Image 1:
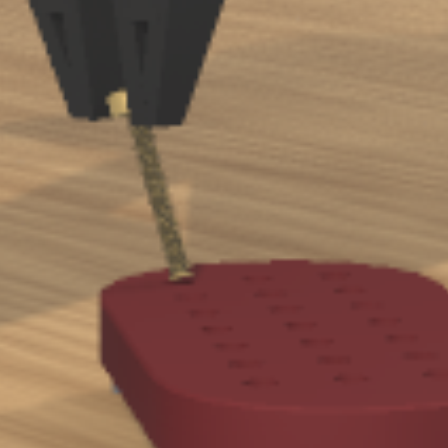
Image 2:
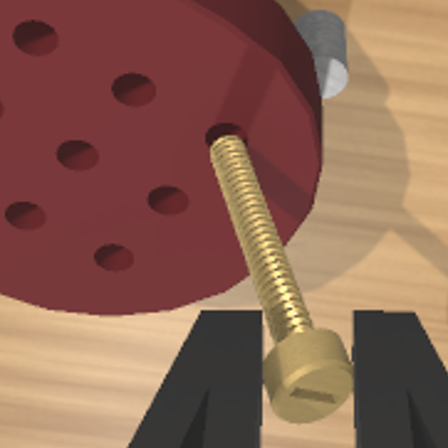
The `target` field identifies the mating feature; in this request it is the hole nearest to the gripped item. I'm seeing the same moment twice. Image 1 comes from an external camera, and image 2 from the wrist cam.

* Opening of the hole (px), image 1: (178,282)
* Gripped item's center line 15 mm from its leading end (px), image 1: (147,152)
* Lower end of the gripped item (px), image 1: (181,277)
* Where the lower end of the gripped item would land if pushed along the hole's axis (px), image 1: (181,282)

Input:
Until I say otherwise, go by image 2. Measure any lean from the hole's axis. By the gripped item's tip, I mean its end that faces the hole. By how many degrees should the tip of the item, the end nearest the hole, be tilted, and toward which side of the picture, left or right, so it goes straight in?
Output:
18° to the right

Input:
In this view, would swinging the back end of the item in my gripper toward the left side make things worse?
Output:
No
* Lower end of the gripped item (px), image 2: (226,148)
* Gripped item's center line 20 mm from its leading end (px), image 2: (302,360)
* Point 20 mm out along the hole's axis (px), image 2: (205,367)
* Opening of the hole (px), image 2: (226,138)
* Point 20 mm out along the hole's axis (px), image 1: (175,111)
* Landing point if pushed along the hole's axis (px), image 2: (226,142)

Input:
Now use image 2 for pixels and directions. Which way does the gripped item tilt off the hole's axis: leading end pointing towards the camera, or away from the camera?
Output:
Away

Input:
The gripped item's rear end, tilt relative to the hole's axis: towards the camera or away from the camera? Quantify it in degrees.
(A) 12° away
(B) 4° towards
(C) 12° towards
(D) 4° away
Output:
B

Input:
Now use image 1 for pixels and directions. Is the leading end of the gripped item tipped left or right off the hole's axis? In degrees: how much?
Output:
Right, 14°
